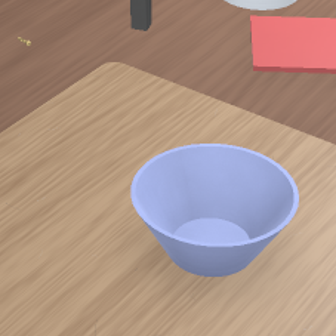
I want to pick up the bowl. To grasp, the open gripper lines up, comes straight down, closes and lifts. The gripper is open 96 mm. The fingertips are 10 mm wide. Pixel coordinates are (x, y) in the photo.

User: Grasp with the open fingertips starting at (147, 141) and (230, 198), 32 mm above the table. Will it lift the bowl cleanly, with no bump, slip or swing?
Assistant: No.
